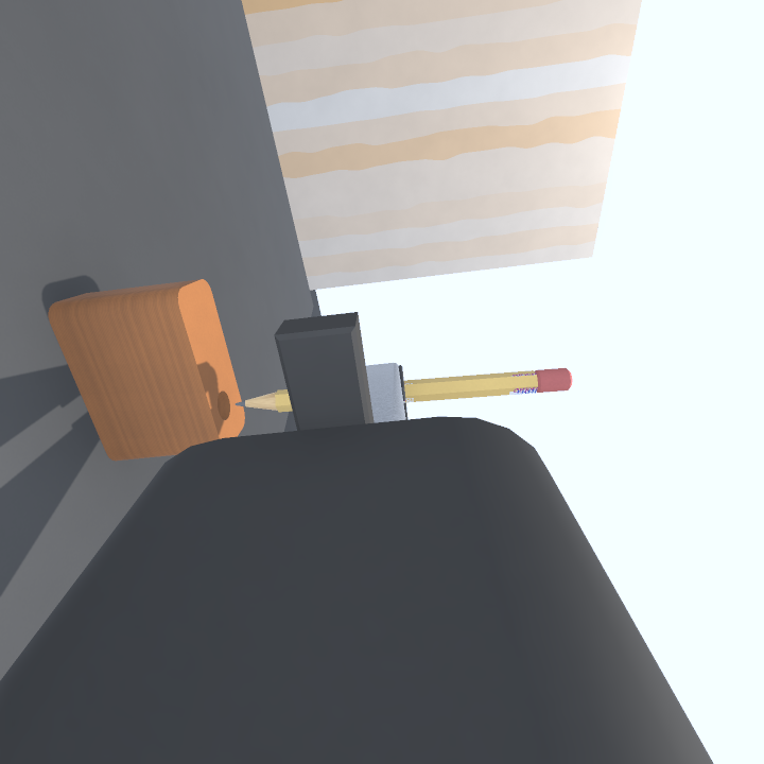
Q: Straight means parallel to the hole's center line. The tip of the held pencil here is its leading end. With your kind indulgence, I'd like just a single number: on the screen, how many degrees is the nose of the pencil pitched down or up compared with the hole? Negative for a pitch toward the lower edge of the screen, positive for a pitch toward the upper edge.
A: +1.6°
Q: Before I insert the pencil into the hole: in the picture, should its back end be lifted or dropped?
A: Lifted
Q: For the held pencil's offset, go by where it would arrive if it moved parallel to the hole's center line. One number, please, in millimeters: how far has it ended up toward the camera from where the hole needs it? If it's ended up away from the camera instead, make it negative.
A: +7.1 mm
